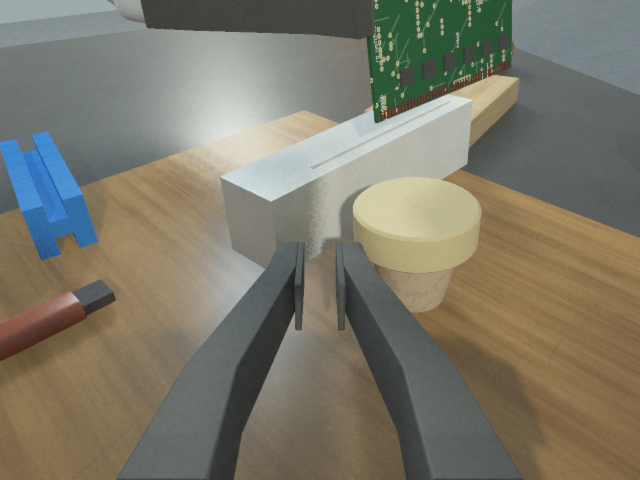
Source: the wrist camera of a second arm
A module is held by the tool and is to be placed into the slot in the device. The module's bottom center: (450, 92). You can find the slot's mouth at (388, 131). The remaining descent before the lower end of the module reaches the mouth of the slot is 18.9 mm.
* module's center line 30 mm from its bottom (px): (448, 16)
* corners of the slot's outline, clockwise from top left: (313, 166), (446, 102), (450, 102), (317, 167)
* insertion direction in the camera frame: [0.06, 0.84, 0.55]
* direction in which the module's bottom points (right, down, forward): [0.14, 0.89, 0.44]
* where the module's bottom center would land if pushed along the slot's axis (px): (447, 134)
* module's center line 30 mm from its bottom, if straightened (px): (456, 17)
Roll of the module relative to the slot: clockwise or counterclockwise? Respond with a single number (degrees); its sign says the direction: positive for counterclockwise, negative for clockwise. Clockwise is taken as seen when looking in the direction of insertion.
0
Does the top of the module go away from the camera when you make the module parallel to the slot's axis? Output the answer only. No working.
no
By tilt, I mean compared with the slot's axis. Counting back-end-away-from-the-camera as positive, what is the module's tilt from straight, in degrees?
6 degrees
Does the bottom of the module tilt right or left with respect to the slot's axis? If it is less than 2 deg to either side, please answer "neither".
right
